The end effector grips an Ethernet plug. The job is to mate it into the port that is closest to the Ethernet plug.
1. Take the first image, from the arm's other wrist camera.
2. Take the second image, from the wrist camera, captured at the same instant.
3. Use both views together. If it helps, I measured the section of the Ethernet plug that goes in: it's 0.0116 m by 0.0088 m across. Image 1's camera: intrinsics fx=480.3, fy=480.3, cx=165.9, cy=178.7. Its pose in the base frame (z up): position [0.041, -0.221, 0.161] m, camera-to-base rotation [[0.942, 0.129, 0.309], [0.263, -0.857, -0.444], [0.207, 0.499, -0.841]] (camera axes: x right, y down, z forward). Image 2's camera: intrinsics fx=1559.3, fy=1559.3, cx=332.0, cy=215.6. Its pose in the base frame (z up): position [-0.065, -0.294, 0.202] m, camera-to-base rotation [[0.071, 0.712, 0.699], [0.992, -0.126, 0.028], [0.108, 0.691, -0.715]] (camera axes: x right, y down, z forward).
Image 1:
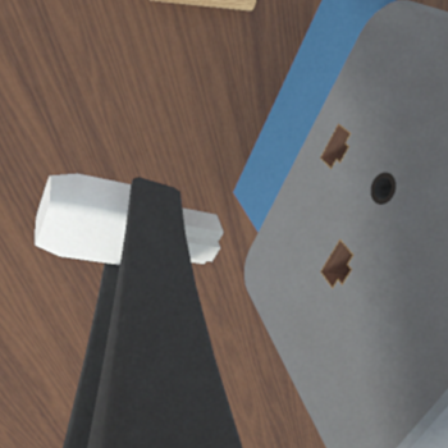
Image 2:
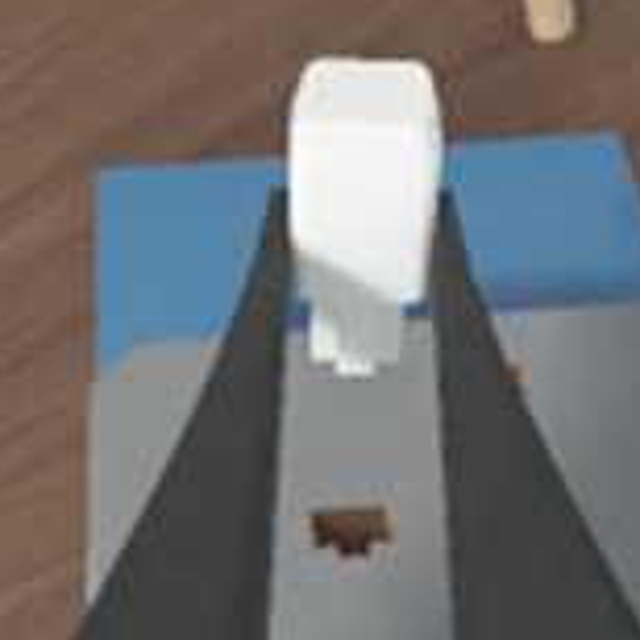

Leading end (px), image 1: (211, 239)
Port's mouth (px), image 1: (336, 263)
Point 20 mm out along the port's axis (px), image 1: (277, 254)
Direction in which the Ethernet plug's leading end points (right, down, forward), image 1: [0.91, 0.20, 0.36]
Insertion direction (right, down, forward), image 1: [0.92, 0.19, 0.34]
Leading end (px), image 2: (355, 343)
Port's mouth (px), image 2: (351, 526)
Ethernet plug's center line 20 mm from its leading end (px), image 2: (360, 238)
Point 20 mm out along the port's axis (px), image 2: (352, 444)
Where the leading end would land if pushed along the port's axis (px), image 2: (353, 518)
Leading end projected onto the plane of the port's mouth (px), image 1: (334, 259)
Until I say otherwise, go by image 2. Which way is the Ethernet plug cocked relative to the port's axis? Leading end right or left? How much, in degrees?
1° left
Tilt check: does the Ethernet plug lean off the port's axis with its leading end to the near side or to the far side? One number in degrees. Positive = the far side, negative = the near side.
1
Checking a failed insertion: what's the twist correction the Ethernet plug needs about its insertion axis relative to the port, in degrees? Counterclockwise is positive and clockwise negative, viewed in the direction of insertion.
7°
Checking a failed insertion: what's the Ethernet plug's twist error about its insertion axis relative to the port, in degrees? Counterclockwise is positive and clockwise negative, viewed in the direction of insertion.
-7°
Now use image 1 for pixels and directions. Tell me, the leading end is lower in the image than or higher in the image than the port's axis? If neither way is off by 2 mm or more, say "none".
none
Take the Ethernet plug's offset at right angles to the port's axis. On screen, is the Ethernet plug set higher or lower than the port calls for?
higher
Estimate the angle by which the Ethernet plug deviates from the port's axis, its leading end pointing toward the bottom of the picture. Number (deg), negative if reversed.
1
